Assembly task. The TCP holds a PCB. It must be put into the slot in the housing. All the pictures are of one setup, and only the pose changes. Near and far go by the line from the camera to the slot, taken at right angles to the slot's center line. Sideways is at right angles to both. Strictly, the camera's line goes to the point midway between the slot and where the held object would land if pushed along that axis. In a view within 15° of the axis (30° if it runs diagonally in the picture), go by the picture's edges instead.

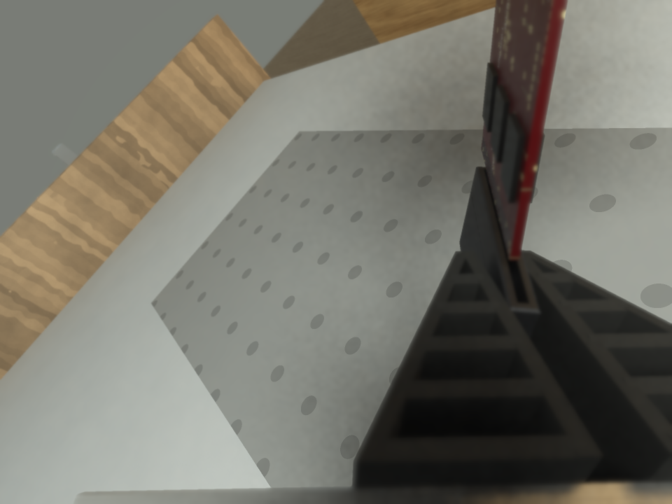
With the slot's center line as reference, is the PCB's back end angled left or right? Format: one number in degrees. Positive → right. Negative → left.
-6
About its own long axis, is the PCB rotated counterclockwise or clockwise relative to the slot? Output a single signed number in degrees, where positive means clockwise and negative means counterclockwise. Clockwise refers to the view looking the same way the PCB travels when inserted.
+1
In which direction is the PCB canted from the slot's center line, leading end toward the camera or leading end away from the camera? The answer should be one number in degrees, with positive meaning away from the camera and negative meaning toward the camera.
0
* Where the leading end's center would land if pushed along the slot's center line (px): x=493, y=205

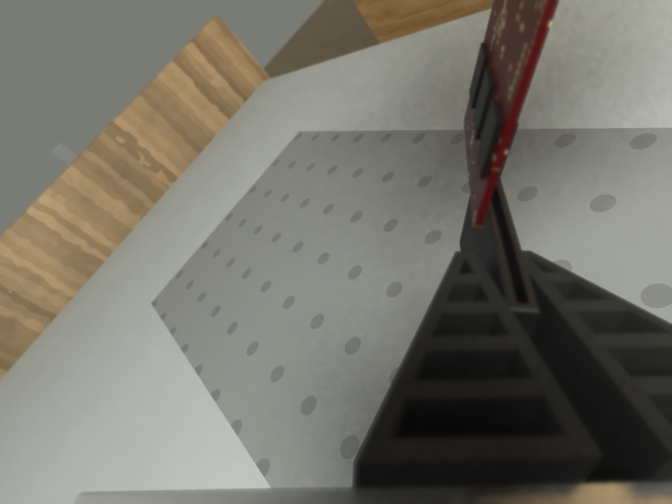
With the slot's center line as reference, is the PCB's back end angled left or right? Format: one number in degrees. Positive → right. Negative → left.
+3
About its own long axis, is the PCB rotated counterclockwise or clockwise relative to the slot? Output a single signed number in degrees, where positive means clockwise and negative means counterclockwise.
+2
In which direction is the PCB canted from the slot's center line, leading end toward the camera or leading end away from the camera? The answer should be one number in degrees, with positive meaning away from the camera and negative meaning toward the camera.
+3
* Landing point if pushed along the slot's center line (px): x=469, y=173

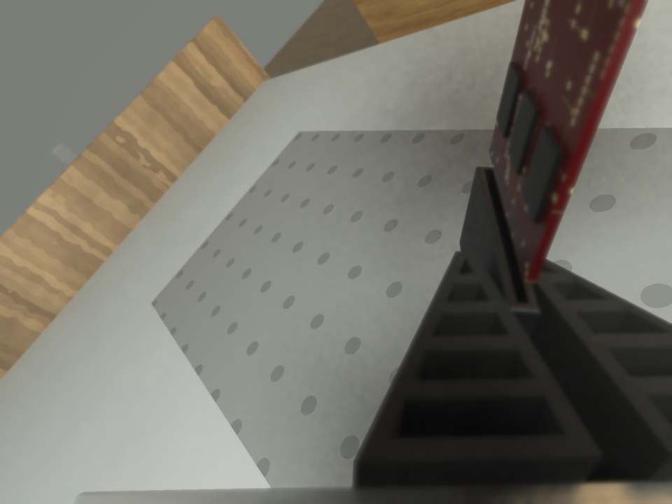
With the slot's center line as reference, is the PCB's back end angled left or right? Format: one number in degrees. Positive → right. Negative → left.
0
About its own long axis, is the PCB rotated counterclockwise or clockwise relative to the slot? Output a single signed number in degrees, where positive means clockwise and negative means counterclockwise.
0
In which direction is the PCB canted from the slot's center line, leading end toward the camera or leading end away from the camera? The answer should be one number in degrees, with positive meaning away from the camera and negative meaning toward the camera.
0
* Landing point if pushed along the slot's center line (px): x=502, y=224

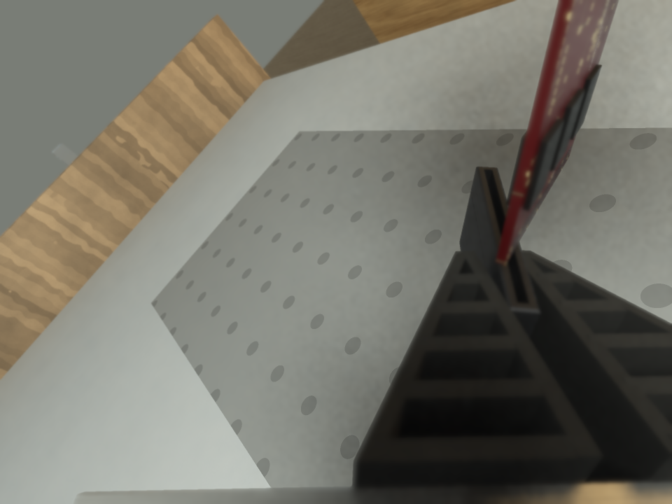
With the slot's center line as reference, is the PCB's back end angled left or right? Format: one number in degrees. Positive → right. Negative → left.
-2
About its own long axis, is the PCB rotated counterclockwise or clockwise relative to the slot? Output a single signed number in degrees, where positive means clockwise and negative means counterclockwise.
+28
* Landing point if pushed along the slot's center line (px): x=531, y=219

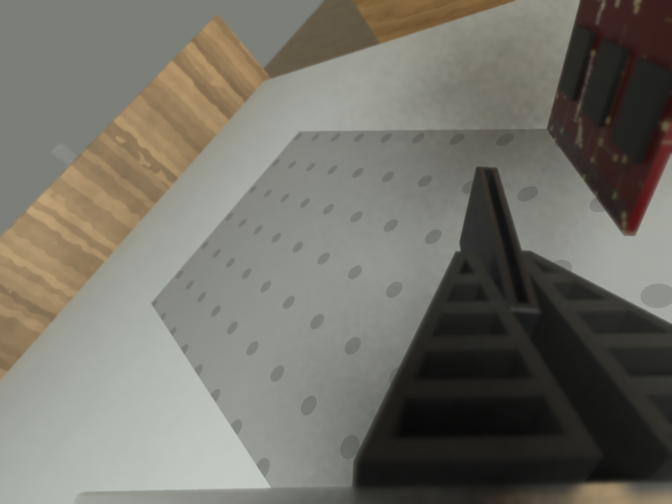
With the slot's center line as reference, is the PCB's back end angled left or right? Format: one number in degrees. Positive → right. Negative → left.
-3
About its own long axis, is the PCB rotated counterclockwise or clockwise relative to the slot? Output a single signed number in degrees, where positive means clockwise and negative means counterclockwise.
0
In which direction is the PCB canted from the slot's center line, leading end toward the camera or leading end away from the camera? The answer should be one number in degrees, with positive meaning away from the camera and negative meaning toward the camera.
-5
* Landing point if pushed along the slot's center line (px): x=559, y=227
